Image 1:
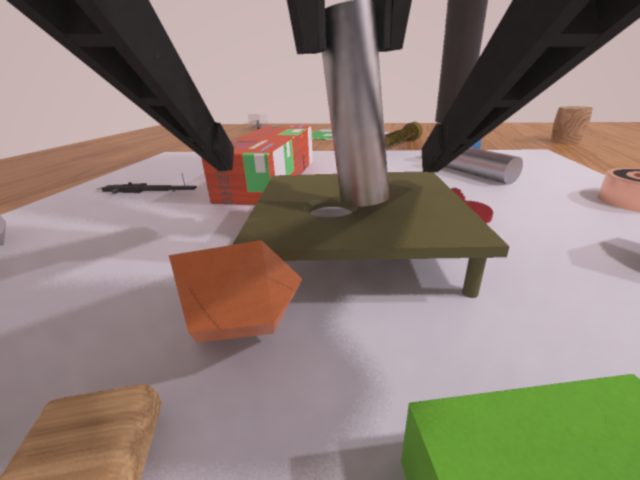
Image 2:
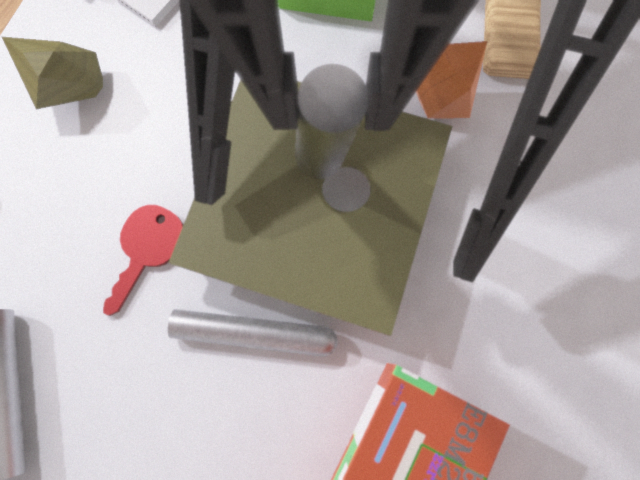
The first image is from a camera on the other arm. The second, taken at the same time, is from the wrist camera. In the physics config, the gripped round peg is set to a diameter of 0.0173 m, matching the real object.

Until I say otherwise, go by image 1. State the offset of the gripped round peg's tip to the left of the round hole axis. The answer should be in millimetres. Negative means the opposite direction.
-12.7

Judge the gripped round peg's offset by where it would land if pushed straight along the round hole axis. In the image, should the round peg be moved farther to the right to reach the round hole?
No

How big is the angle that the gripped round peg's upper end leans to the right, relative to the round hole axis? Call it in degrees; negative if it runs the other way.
-7

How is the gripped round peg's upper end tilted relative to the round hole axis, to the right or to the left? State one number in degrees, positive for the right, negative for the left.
-7

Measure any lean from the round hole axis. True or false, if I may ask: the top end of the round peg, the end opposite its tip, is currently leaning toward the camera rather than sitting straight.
False

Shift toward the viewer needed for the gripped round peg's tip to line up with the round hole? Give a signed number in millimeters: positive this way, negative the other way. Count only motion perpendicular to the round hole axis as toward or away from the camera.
-6.3

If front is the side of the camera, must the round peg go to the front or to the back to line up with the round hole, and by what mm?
To the back, 6.3 mm.
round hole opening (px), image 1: (330, 206)
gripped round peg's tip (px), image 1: (364, 199)
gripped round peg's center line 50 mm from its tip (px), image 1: (348, 40)
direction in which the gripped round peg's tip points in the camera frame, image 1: [0.15, 0.92, 0.36]
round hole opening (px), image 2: (346, 186)
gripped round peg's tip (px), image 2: (319, 154)
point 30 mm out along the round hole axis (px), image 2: (349, 156)
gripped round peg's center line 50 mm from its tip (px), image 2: (330, 108)
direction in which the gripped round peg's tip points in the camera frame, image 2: [-0.06, 0.08, 1.00]
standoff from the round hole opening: 5.0 mm
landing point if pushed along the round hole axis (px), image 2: (319, 160)
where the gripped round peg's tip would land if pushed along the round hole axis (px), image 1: (364, 212)

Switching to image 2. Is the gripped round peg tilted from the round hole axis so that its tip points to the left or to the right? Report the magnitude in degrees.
left, 5°

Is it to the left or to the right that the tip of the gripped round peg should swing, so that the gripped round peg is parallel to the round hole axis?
right
